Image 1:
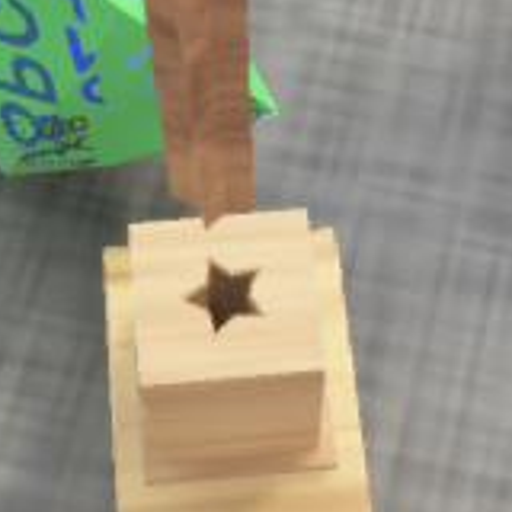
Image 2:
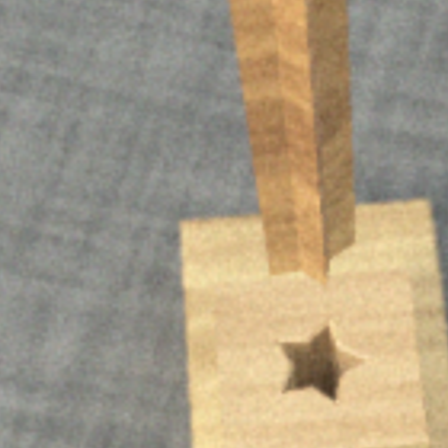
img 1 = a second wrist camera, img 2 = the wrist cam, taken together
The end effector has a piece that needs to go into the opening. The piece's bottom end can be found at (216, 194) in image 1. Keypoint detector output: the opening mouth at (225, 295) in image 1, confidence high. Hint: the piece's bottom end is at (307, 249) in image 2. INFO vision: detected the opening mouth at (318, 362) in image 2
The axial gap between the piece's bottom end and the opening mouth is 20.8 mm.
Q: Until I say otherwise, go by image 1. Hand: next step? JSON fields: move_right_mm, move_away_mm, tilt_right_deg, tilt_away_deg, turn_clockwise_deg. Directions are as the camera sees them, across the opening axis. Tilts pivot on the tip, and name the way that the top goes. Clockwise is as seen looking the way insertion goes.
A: {"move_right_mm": 0.0, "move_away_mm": 0.0, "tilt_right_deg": 0, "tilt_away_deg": 0, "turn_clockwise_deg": 0}
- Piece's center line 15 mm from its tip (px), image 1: (208, 98)
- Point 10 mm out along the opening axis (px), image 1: (221, 250)
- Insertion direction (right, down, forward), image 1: [0.02, 0.36, 0.93]
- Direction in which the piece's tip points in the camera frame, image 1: [0.02, 0.36, 0.93]
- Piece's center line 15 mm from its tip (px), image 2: (297, 141)
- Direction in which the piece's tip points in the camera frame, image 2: [0.02, 0.36, 0.93]
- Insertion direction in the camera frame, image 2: [0.02, 0.36, 0.93]
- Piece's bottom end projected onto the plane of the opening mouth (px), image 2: (318, 362)
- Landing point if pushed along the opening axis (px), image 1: (225, 295)
